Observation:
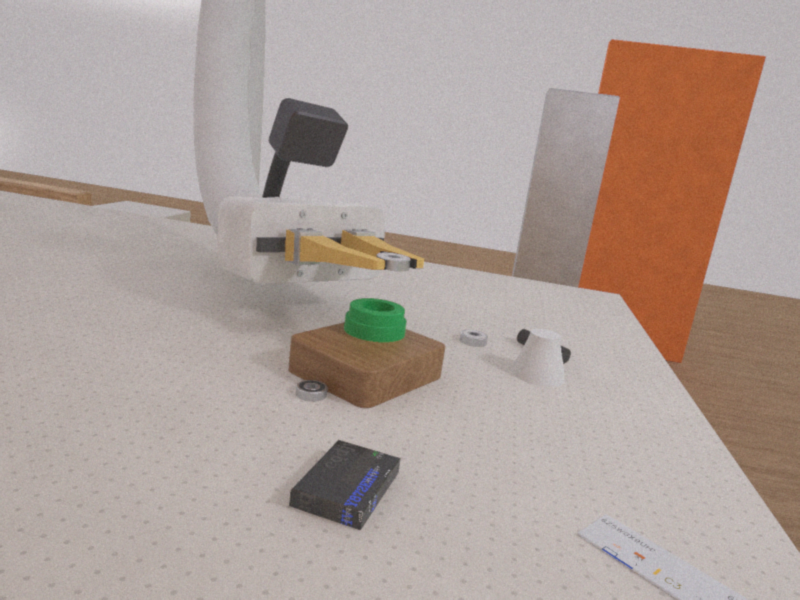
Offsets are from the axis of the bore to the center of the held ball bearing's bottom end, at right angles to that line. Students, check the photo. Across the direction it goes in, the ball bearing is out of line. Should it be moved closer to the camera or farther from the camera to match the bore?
Farther
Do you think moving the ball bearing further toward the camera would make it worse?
Yes
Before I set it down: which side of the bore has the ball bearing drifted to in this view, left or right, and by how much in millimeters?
Right, 6.0 millimeters
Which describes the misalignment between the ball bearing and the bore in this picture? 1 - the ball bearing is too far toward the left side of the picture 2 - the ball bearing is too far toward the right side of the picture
2
